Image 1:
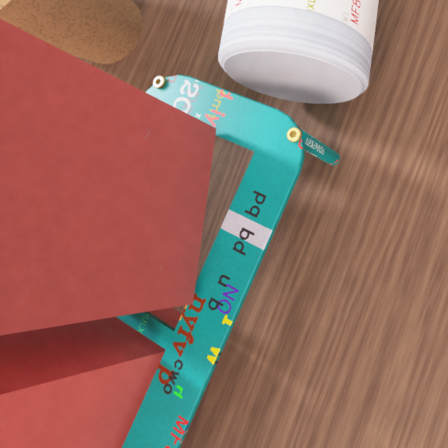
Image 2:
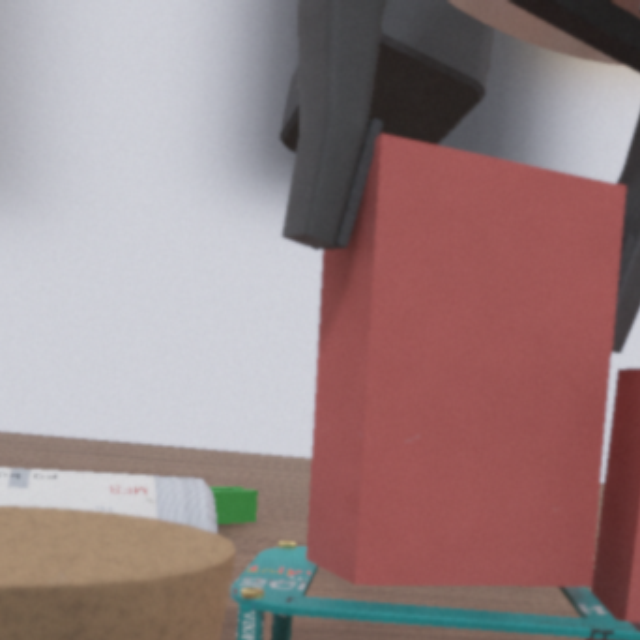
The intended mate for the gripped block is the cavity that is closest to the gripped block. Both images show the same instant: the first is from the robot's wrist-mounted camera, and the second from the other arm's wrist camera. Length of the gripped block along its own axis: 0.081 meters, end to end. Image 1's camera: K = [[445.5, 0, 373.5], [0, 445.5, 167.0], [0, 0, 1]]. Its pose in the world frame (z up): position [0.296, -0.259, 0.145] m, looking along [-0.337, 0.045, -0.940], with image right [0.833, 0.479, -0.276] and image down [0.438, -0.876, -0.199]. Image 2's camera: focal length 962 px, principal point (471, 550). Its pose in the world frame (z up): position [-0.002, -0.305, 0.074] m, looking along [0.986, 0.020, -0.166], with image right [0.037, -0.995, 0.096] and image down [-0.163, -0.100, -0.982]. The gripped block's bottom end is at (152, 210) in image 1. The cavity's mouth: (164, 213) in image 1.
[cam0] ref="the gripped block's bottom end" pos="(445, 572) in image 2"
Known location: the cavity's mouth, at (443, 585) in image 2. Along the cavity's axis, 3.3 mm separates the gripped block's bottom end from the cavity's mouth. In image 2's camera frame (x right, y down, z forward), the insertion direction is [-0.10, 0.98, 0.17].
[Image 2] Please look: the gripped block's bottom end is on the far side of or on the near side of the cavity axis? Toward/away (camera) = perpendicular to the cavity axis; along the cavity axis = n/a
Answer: near side
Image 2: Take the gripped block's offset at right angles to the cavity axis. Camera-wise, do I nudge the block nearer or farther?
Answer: farther
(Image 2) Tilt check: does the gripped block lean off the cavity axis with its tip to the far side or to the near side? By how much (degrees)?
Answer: 4° to the near side
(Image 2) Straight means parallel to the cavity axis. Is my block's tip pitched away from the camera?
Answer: No.
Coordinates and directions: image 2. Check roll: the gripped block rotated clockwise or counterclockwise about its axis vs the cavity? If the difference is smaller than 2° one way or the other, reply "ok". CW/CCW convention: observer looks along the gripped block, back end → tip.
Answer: counterclockwise
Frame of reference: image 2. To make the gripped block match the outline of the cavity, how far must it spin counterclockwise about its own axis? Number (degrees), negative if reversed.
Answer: -20
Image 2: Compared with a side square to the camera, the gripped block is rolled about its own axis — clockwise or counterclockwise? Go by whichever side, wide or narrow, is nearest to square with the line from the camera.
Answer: counterclockwise
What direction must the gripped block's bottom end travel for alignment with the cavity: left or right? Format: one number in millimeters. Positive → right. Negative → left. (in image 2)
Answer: -0.2
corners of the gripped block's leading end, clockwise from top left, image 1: (116, 128), (216, 128), (192, 304), (87, 293)
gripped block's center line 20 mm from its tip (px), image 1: (99, 202)
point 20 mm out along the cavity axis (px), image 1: (110, 206)
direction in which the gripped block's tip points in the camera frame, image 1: [0.21, 0.20, 0.96]
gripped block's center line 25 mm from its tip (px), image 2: (453, 455)
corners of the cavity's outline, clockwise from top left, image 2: (319, 558), (557, 577), (589, 618), (301, 596)
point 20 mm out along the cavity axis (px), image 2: (451, 494)
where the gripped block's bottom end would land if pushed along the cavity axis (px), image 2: (443, 587)
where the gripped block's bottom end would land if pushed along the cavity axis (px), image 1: (160, 211)
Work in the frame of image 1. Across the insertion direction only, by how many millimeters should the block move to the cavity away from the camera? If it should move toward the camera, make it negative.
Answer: -1.8 mm
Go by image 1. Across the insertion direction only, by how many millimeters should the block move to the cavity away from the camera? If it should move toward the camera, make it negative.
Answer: -1.8 mm
